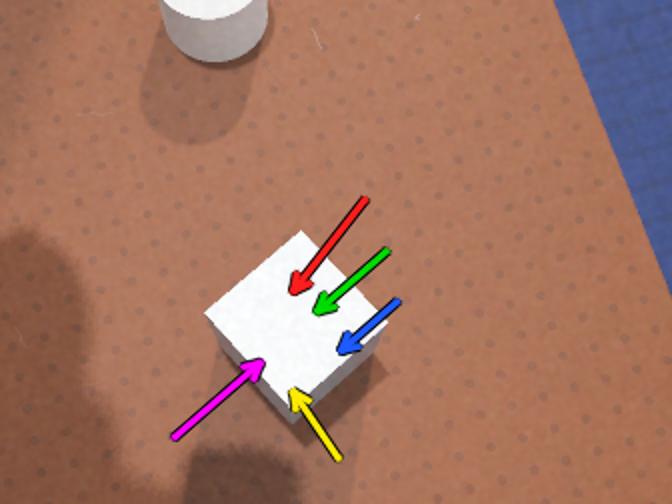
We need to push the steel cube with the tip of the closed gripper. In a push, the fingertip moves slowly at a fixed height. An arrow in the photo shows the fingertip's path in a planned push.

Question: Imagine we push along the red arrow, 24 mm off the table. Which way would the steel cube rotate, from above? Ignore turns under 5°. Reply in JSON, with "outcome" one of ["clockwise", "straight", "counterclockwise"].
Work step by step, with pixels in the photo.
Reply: The push goes from (365, 199) to (293, 291).
In the photo, it goes mostly down.
The center of mass is at (296, 334).
The push's line passes left of the center of mass.
Pushing down, left of the center of mass, turns it counterclockwise.
Answer: {"outcome": "counterclockwise"}
